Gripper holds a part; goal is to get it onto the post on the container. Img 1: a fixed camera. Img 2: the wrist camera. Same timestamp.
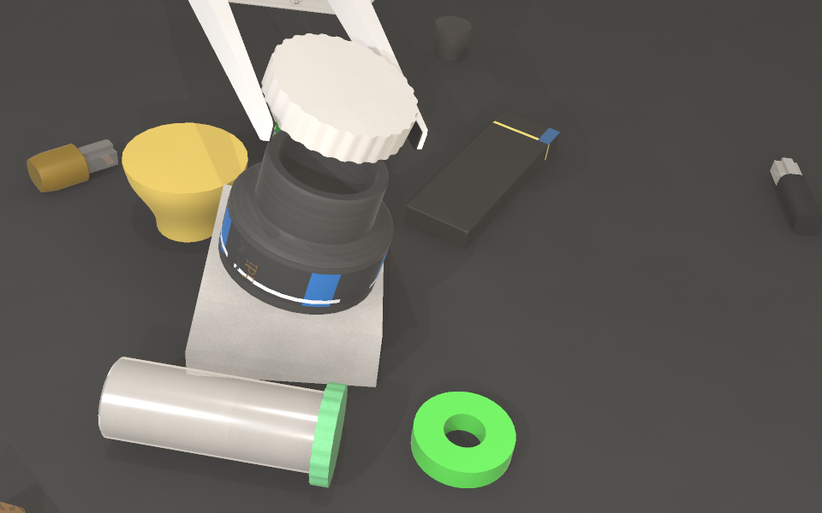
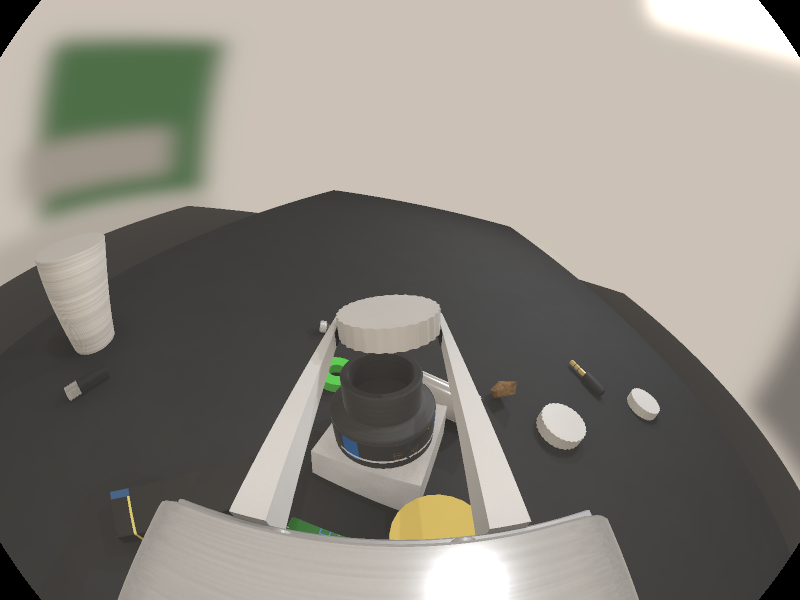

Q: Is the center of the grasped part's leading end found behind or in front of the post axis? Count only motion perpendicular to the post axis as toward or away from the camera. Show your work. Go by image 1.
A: Image 1: leading end at (334,109), post at (328,161)
Image 2: leading end at (389,330), post at (381,371)
Let g be the gap along the axis, d the offset away from image 1's camera, and s the offset to the right in image 1
s ≈ -3.1 mm
In image 1 it looks 16.4 mm out along the axis: 0.82 g + 0.57 d = 16.4
In image 2 it looks 19.8 mm out along the axis: 0.8 g - 0.52 d + 0.3 s = 19.8
Solving: g = 23.1 mm, d = -4.4 mm
So: In front
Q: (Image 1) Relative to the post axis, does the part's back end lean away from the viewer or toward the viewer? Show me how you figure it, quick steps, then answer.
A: Leading end at (334,109)
10 mm back along its center line: (345,85)
If it were straight, that would be at (342,83)
The difference has a component of 1.0 px toward the viewer
At about 1.59 px/mm, that's 1.0 / 1.59 = 0.6 mm
Its back end leans asin(0.6 / 10) = 3° that way, so its leading end points away from the viewer
So: Toward
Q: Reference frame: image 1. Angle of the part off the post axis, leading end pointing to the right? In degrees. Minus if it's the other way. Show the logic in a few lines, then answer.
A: Leading end at (334,109)
10 mm back along its center line: (345,85)
If it were straight, that would be at (342,83)
The difference has a component of 3.3 px to the right
At about 3.18 px/mm, that's 3.3 / 3.18 = 1.0 mm
Its back end leans asin(1.0 / 10) = 6° that way, so its leading end points to the left
So: -6
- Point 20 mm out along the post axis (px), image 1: (343,113)
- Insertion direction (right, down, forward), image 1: [-0.30, 0.73, 0.62]
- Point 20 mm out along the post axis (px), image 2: (379,338)
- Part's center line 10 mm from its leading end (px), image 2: (387,311)
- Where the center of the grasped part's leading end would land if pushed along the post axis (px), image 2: (390,368)
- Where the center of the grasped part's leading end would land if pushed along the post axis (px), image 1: (317,165)
